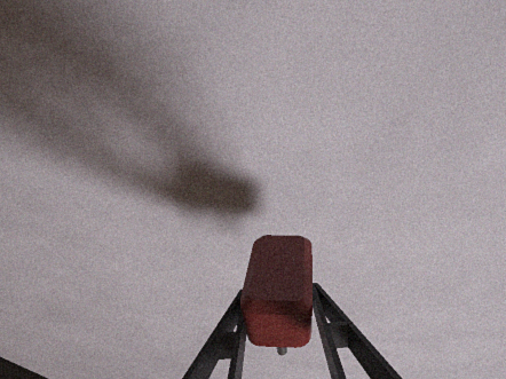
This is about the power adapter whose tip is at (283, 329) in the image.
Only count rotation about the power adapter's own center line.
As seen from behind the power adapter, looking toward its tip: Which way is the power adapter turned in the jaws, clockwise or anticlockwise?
Clockwise
